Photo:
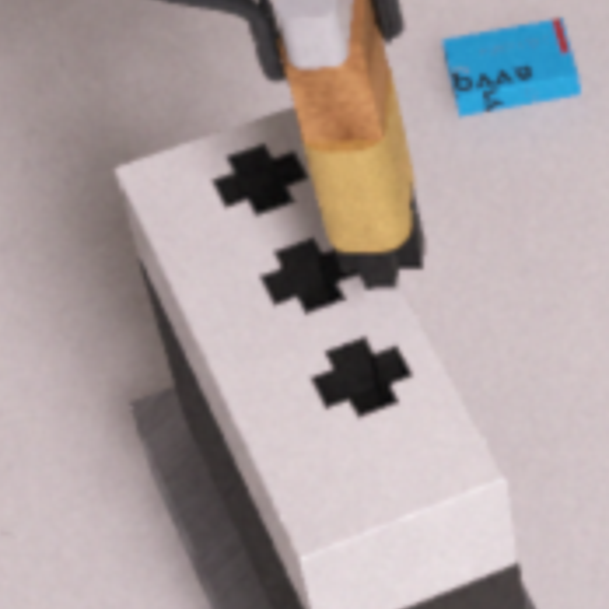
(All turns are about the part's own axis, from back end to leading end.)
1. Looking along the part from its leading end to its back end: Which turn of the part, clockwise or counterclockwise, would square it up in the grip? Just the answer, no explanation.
clockwise
